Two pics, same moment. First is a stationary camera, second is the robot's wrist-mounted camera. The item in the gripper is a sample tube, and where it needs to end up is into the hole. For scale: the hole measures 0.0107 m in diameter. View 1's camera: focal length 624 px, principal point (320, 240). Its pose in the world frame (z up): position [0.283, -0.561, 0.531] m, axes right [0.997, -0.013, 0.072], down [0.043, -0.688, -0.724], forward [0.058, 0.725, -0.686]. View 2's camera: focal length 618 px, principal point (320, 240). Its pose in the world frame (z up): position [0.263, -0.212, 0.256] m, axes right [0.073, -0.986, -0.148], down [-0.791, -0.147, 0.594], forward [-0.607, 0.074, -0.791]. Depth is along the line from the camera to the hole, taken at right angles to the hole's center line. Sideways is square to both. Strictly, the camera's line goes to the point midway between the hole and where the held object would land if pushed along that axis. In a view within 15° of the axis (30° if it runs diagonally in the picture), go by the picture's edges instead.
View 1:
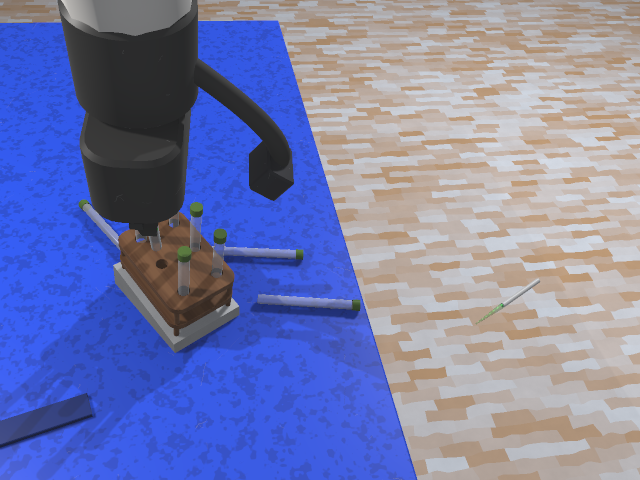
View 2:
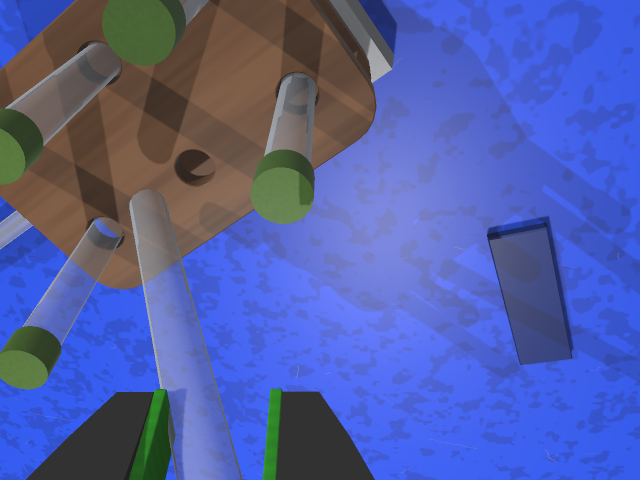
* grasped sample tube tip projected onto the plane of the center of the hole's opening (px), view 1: (156, 253)
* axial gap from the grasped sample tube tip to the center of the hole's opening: 10.7 mm
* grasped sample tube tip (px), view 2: (147, 204)
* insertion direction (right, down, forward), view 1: [-0.18, 0.63, 0.76]

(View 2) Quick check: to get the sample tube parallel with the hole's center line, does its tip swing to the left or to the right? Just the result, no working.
right

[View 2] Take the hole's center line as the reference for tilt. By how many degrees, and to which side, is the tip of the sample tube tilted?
18° to the left
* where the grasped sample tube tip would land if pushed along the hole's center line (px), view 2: (157, 185)
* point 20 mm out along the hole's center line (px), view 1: (161, 250)
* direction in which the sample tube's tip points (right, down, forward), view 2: [-0.33, -0.50, 0.80]
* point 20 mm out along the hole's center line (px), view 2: (179, 202)
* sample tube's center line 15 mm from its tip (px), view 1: (155, 241)
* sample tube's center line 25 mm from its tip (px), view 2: (158, 253)
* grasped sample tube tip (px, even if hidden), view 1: (156, 246)
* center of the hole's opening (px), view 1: (161, 263)
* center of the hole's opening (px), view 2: (194, 168)

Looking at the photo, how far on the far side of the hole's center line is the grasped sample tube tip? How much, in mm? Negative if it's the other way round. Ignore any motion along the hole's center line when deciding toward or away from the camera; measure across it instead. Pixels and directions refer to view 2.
10.2

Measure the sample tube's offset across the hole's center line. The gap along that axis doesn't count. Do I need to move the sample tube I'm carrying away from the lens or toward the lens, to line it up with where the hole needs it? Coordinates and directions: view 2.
I need to move it toward the lens.

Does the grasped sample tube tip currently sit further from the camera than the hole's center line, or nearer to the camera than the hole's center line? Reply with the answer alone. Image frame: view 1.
further

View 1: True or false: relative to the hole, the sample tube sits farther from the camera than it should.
True
